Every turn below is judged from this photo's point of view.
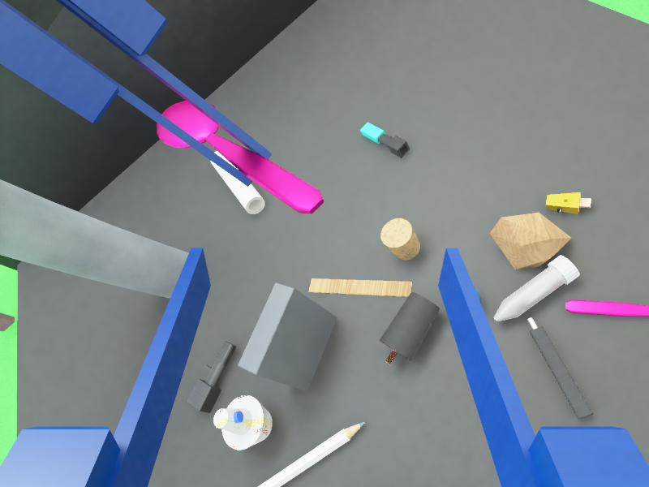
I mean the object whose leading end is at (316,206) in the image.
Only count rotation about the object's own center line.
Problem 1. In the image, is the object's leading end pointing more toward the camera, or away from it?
Toward

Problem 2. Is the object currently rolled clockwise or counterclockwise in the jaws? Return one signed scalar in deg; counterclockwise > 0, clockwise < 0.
-17
